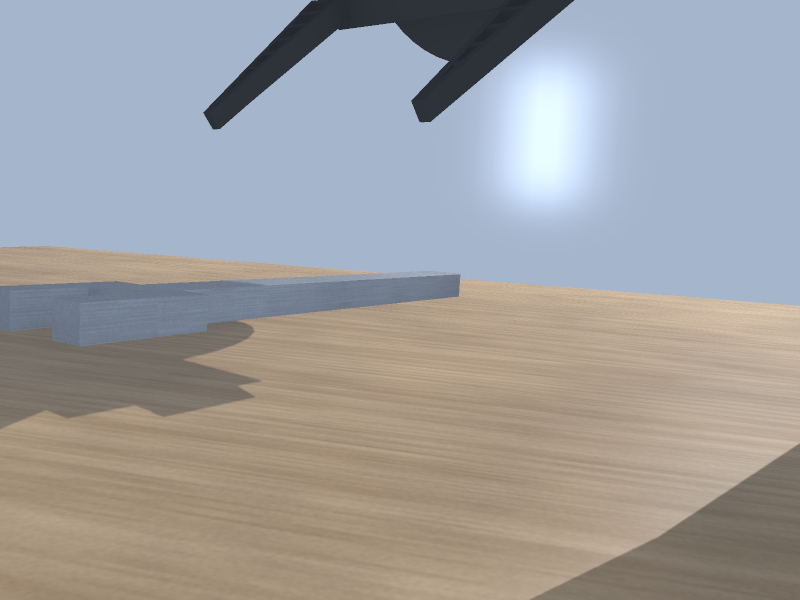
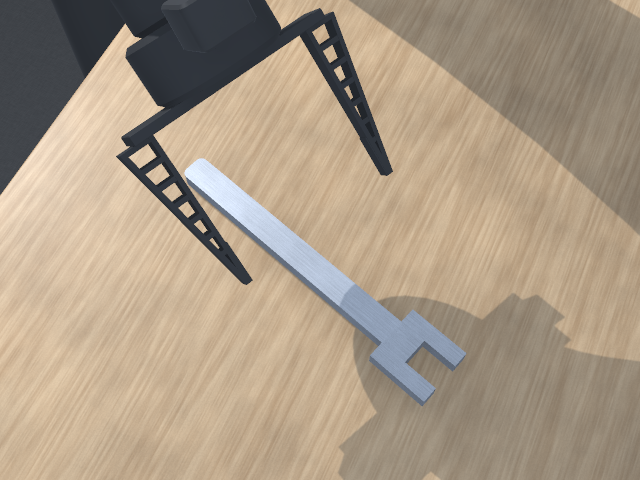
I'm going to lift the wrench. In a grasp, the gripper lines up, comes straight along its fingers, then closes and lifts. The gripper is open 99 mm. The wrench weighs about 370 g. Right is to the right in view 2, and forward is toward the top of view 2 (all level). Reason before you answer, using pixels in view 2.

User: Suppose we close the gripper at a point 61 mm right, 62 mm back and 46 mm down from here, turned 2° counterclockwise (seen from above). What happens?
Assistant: Open fingertips: [363, 415] and [483, 302]
Their height above the table: 23 mm
Way in: clear.
Between the pads: nothing. They close 12 mm to the side of it.
Answer: The fingers miss it, and close on air.
